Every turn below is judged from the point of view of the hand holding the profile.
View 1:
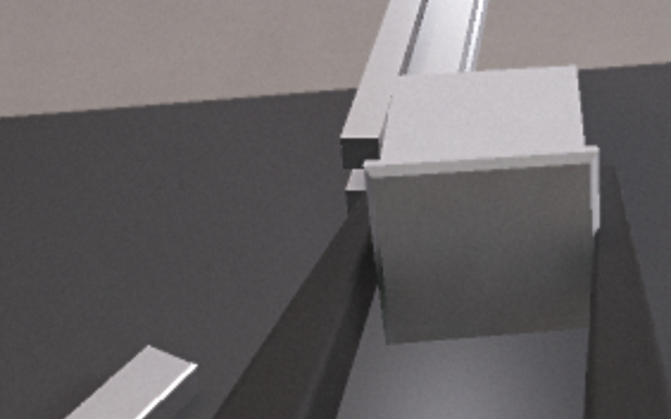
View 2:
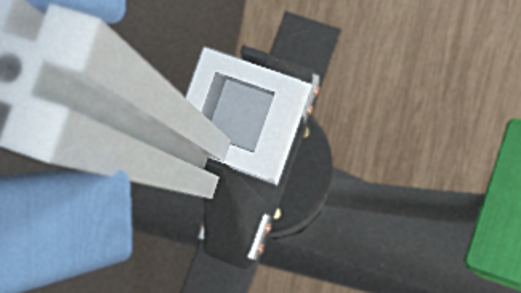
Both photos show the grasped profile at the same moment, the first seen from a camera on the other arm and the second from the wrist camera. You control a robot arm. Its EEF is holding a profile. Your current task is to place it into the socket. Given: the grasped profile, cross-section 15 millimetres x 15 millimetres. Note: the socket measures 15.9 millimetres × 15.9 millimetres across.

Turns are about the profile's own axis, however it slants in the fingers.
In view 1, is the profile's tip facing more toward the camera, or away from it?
Toward

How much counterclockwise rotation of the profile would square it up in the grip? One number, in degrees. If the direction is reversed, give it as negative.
+20

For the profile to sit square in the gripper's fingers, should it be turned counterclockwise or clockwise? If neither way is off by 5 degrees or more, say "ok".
Counterclockwise
